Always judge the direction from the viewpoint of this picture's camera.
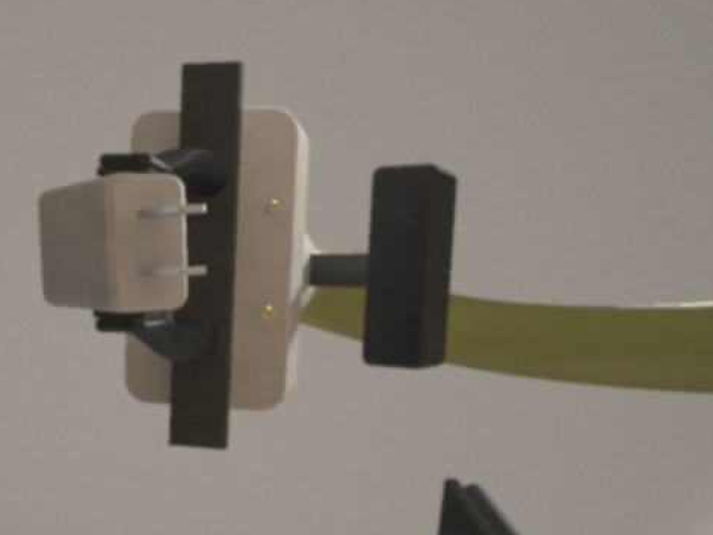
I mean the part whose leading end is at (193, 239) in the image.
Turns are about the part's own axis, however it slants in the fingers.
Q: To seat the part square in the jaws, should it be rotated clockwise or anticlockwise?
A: Clockwise

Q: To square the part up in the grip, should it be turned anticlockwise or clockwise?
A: Clockwise
